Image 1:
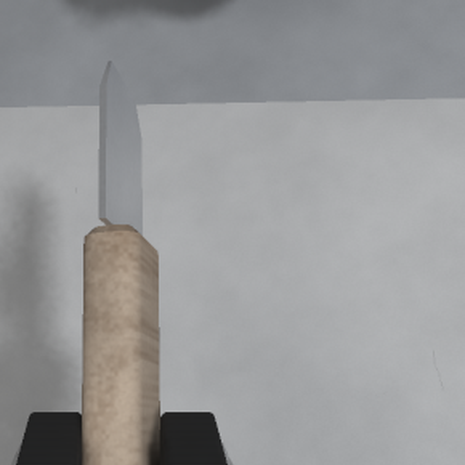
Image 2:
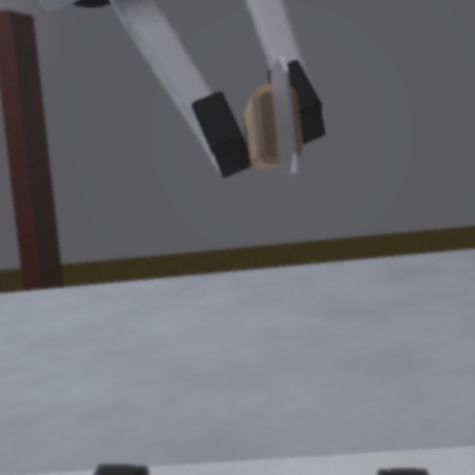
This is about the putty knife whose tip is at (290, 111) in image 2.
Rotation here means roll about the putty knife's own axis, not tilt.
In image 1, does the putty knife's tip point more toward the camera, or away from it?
Away
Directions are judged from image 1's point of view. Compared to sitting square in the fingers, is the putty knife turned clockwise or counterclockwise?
Counterclockwise
